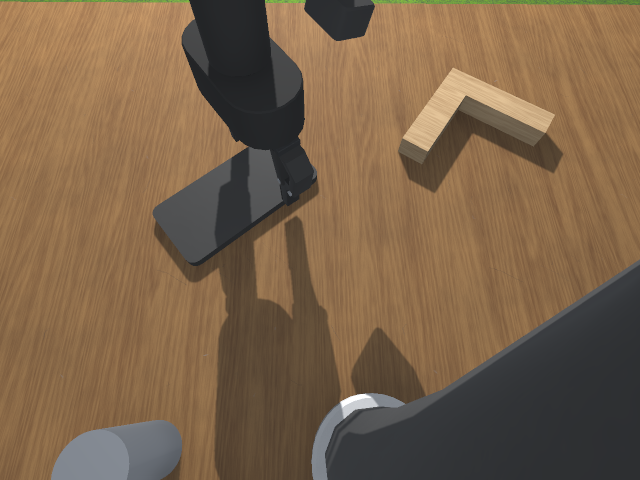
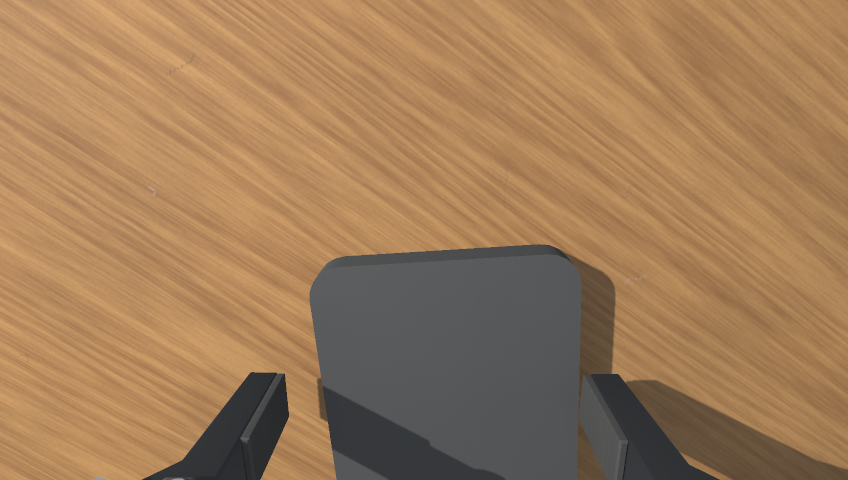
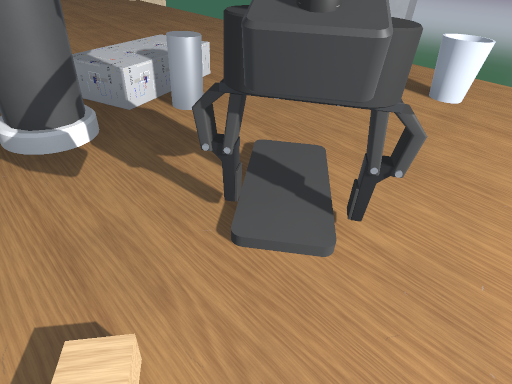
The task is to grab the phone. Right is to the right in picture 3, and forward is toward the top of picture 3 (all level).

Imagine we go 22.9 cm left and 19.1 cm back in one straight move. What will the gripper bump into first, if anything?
The L-shaped wooden block
